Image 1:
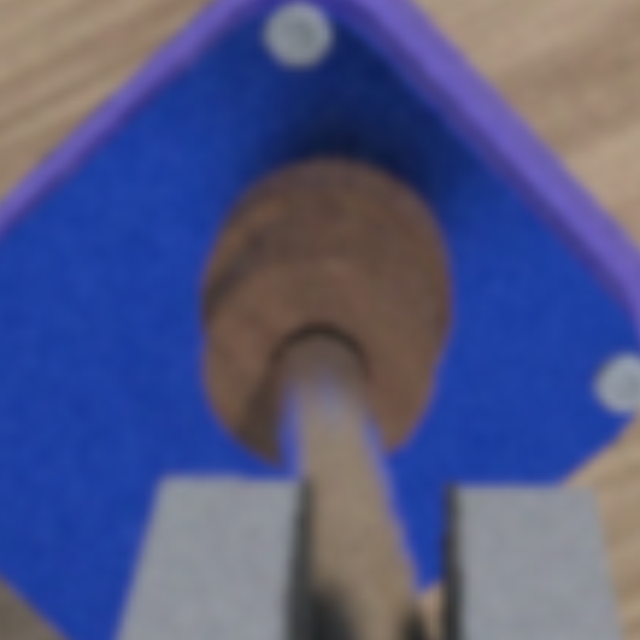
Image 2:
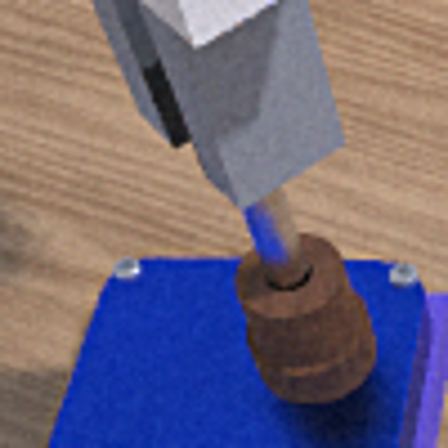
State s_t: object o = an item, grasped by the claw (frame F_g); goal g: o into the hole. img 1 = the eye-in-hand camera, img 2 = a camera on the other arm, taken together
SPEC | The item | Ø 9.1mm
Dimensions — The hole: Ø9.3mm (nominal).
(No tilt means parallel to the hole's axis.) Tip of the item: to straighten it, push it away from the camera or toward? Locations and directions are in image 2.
Toward
